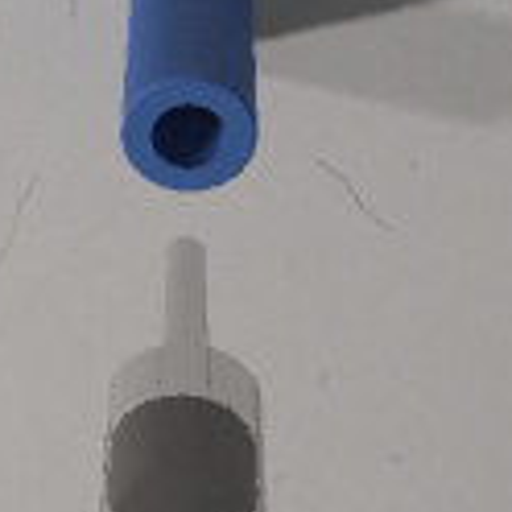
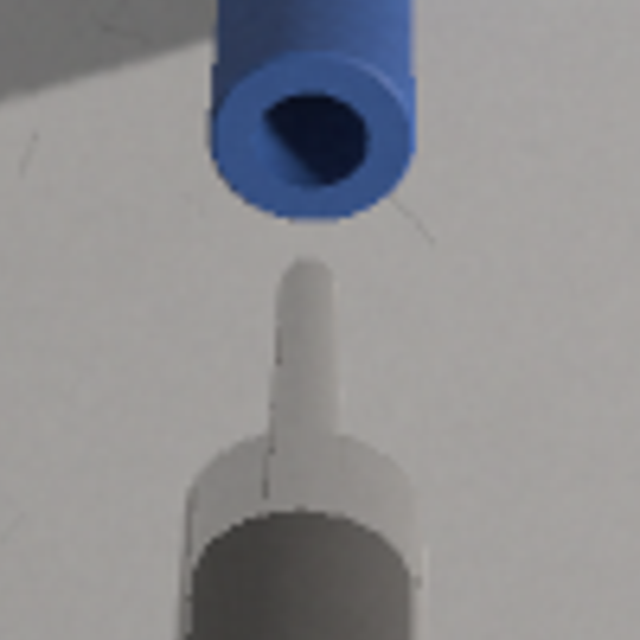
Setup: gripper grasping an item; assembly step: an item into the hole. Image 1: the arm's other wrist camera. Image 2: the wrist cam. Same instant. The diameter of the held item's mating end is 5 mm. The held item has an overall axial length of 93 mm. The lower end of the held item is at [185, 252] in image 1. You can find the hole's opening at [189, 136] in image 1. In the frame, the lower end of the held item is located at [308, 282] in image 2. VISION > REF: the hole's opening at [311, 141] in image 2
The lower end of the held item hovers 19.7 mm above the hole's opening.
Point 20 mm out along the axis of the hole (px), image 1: [187, 240]
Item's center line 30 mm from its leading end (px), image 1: [182, 446]
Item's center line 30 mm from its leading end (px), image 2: [301, 586]
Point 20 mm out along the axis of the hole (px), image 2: [308, 305]
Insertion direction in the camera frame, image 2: [0.05, -0.61, 0.79]
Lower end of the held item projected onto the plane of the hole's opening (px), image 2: [312, 121]
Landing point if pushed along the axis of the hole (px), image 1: [187, 149]
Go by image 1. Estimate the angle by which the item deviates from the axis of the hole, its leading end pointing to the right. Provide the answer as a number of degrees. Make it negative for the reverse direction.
-0.1
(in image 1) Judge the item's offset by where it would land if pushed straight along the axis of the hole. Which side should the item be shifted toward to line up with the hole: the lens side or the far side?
the lens side
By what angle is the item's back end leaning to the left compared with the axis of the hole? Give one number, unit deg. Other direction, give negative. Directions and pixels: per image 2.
0.1
